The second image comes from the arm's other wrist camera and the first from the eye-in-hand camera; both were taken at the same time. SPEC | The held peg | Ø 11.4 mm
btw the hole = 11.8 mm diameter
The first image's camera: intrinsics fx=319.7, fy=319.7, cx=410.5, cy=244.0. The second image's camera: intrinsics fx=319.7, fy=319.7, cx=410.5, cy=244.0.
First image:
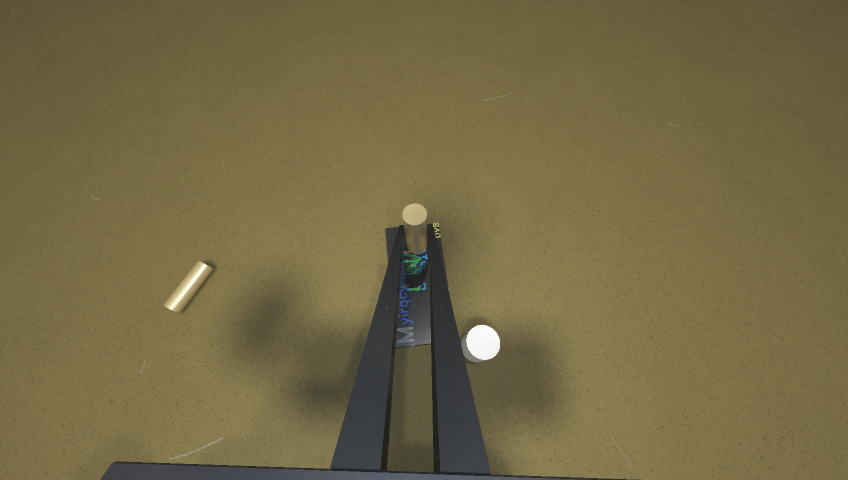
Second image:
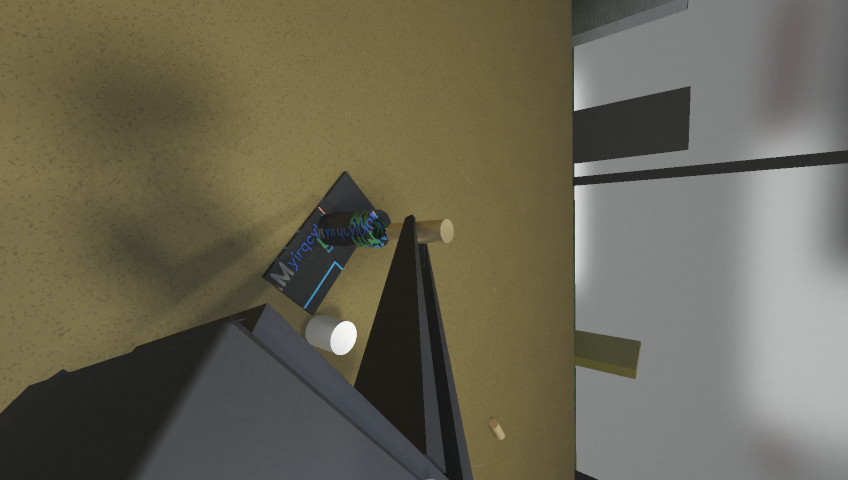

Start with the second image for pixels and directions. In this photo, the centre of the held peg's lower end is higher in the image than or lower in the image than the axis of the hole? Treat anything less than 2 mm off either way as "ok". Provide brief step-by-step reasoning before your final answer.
Leading end at (393, 233), hole at (379, 228)
Gap along the axis ≈ 9.3 mm
Pushed straight in, it lands at (381, 233)
Its miss has a component of 4.7 px down in the image
Scale that way ≈ 1.78 px/mm
Offset = 4.7 / 1.78 = 2.6 mm
So: Lower
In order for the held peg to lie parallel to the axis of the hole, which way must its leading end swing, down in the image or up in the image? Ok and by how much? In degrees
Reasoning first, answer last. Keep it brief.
Leading end at (393, 233)
30 mm back along its center line: (438, 231)
If it were straight, that would be at (439, 233)
The difference has a component of 2.1 px up in the image
At about 2.06 px/mm, that's 2.1 / 2.06 = 1.0 mm
Its back end leans asin(1.0 / 30) = 2° that way, so its leading end points down in the image
So: Up, 2 degrees
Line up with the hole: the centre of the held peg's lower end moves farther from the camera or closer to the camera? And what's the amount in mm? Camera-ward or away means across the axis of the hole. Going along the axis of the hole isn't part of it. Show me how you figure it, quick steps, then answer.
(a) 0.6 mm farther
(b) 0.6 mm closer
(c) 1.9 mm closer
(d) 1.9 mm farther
The second image: leading end at (393, 233), hole at (379, 228)
The first image: leading end at (417, 244), hole at (411, 250)
Let g be the gap along the axis, d the offset away from the second image's camera, and s the offset downward in the second image
s ≈ 2.6 mm
In the second image it looks 7.9 mm out along the axis: 0.72 g + 0.7 d - 0.01 s = 7.9
In the first image it looks 3.2 mm across the axis (right is positive): 0.68 d + 0.74 s = 3.2
Solving: g = 9.2 mm, d = 1.9 mm
So: c
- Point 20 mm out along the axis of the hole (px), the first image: (411, 235)
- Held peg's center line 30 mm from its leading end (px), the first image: (415, 219)
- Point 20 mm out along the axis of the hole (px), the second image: (406, 228)
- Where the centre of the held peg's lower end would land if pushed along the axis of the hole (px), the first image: (416, 251)
